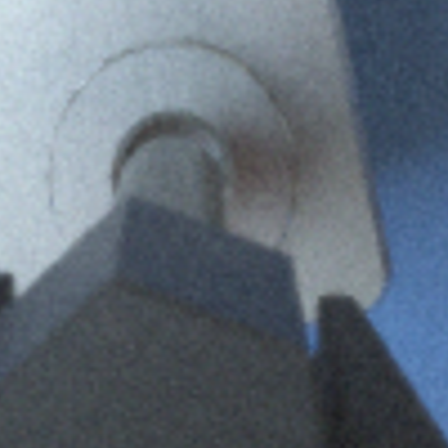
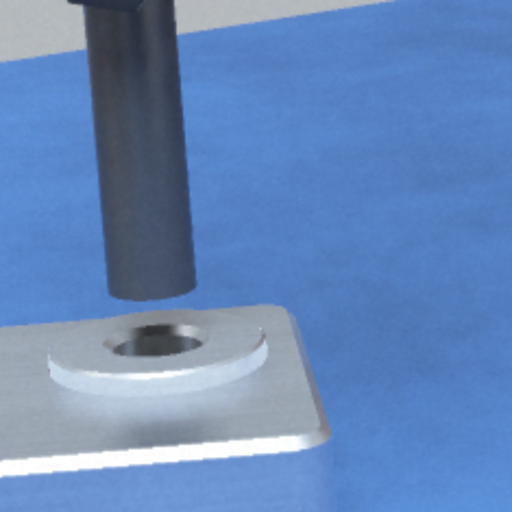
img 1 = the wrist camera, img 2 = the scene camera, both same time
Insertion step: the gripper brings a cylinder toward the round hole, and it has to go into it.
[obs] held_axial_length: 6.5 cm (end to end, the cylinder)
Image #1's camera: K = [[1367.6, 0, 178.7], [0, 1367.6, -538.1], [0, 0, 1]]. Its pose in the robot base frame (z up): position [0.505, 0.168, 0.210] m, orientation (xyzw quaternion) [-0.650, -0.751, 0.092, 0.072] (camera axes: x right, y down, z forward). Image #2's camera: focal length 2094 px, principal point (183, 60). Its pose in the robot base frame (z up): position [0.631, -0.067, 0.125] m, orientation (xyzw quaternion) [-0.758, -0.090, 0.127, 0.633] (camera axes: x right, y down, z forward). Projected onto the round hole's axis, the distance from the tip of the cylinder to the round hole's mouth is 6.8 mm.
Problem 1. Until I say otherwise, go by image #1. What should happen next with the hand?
It's lined up and straight, so guide it straight in.

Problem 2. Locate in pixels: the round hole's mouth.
(172, 176)

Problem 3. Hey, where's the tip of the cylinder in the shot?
(171, 194)

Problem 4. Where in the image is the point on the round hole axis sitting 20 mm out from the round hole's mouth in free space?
(169, 234)

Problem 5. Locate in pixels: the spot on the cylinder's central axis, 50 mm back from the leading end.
(158, 403)

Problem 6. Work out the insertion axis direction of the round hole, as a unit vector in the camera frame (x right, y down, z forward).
[0.01, 0.23, 0.97]

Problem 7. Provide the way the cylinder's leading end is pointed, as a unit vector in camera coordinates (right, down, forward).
[0.01, 0.23, 0.97]

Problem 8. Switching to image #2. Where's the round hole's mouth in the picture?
(156, 340)

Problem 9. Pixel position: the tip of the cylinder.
(152, 288)

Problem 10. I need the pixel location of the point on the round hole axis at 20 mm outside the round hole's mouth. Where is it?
(143, 185)

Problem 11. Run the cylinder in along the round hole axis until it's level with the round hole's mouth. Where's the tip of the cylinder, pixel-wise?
(156, 340)

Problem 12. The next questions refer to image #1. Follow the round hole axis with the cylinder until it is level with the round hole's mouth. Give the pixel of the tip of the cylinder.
(172, 176)

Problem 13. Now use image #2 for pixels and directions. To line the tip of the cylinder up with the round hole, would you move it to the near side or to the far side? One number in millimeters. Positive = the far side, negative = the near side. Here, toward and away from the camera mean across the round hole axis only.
0.0
